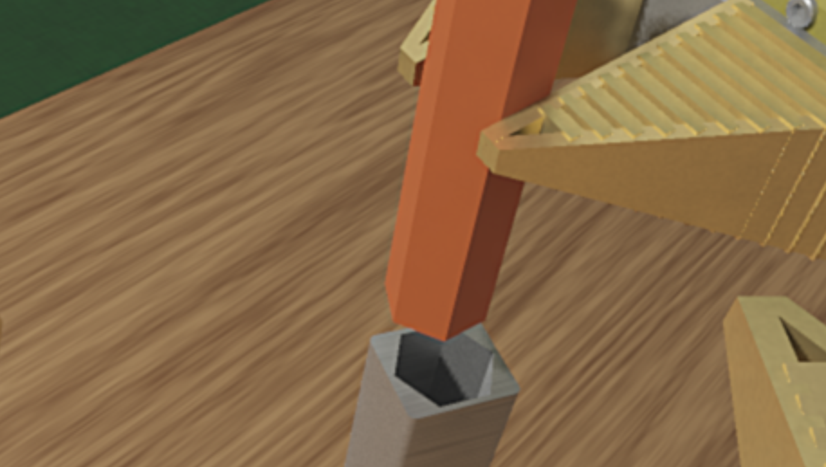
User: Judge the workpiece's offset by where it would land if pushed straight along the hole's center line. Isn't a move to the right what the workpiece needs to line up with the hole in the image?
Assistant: Yes
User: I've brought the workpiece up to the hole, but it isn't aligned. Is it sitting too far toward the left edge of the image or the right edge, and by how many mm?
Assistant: The left edge, 5.1 mm
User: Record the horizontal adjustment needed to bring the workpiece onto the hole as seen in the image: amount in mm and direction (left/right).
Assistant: 5.1 mm right
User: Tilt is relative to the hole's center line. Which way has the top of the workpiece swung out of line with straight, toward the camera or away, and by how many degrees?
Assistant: Away from the camera, 2°
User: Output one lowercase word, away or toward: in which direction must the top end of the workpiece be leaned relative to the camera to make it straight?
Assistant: toward
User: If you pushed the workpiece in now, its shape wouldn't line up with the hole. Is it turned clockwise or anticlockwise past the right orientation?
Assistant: It's turned anticlockwise past it.
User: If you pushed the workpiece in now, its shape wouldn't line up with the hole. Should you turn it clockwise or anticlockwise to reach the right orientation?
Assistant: Turn it clockwise.
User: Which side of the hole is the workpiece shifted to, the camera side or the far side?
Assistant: The camera side, 5.8 mm.
